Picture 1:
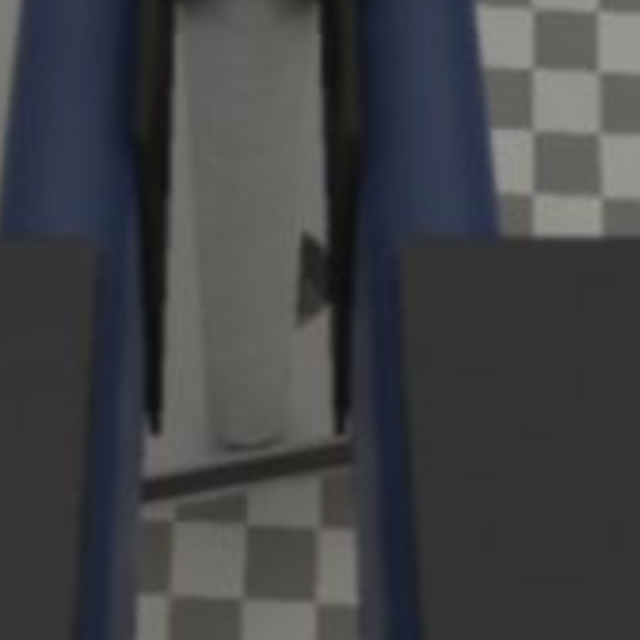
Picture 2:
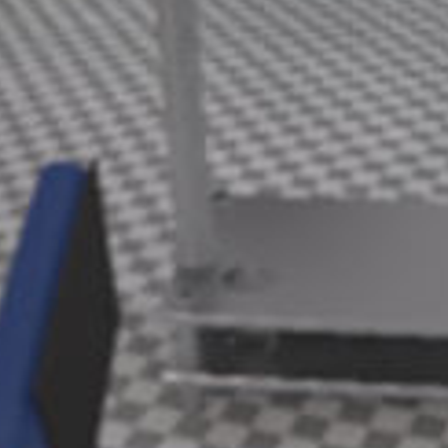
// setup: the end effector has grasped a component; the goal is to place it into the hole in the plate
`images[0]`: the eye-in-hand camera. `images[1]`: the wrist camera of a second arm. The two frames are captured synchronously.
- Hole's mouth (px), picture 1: (278, 277)
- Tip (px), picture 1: (247, 403)
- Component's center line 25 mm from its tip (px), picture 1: (247, 339)
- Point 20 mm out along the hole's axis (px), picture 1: (280, 218)
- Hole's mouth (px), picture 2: (249, 279)
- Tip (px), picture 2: (196, 257)
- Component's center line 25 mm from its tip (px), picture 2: (188, 159)
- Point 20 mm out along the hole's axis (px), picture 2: (244, 200)
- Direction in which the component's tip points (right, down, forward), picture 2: [0.01, 0.84, 0.54]
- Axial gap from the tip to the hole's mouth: 1 mm
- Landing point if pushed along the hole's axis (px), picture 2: (196, 263)
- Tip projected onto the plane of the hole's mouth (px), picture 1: (247, 406)
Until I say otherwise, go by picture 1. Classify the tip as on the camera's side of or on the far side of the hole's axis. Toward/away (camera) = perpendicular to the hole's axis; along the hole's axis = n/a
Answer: Camera's side
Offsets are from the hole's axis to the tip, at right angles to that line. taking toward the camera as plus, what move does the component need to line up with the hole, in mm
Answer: -14 mm
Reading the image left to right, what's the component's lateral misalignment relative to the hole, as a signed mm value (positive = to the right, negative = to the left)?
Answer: -3 mm
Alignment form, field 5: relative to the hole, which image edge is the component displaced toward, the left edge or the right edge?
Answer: Left edge
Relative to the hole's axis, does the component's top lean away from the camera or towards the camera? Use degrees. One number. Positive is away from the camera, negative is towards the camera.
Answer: 0
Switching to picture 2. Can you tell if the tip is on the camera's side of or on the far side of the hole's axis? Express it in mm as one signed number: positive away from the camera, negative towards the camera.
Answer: +9
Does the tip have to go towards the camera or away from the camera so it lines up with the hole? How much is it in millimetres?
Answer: 9 mm towards
